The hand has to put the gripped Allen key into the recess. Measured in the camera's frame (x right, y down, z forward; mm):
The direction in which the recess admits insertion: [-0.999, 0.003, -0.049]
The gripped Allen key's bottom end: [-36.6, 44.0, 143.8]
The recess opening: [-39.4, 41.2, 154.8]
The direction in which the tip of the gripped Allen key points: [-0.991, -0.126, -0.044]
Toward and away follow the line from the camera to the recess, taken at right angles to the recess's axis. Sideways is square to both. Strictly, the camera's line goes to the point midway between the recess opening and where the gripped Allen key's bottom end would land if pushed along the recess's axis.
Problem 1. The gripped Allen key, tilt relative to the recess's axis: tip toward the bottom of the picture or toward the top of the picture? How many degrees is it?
7 degrees up
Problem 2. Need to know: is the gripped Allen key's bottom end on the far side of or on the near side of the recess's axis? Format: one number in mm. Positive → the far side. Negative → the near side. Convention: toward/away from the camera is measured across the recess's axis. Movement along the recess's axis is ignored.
-9.9
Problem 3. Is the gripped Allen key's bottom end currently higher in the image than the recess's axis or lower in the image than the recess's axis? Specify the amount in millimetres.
5.8 mm lower
